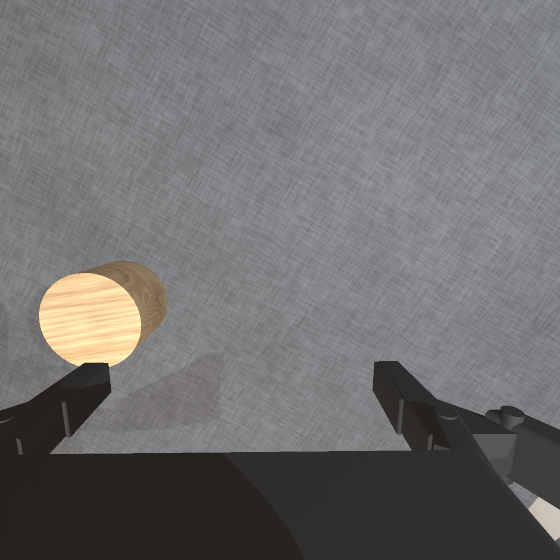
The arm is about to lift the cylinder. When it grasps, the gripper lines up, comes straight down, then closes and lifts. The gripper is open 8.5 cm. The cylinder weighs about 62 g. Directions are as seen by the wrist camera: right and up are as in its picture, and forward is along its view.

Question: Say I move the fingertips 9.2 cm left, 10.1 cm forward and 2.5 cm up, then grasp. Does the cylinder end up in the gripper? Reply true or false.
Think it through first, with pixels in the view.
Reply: Open fingertips: (46, 289) and (182, 289)
Their height above the table: 1.3 cm
Way in: clear.
The fingers overlap it by 3.2 cm from their tips.
Width at the pads: 5.2 cm
Once gripped, the pads press on it about 15° from head-on.
Weight: about 62 g
Center of mass: (110, 310), 1.1 cm horizontally from the middle of where it's gripped
The pads can hold that.
Answer: true

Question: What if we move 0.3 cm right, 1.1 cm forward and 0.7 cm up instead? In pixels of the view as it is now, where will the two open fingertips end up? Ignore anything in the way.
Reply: (136, 348) and (374, 347)

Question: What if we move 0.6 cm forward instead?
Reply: (118, 372) and (368, 371)

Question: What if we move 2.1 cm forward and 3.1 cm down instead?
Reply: (138, 441) and (357, 439)
